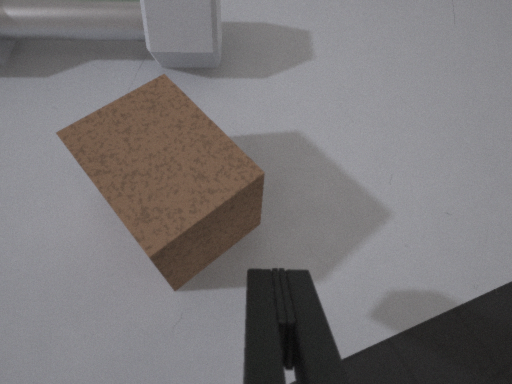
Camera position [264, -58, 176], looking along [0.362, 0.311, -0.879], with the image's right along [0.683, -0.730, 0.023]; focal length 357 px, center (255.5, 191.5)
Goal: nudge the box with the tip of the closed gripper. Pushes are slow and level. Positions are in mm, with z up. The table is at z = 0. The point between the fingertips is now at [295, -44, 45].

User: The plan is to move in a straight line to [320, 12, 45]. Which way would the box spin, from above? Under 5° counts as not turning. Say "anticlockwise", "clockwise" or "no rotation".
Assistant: anticlockwise

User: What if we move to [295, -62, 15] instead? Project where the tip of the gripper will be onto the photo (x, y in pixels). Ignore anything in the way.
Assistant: [303, 333]
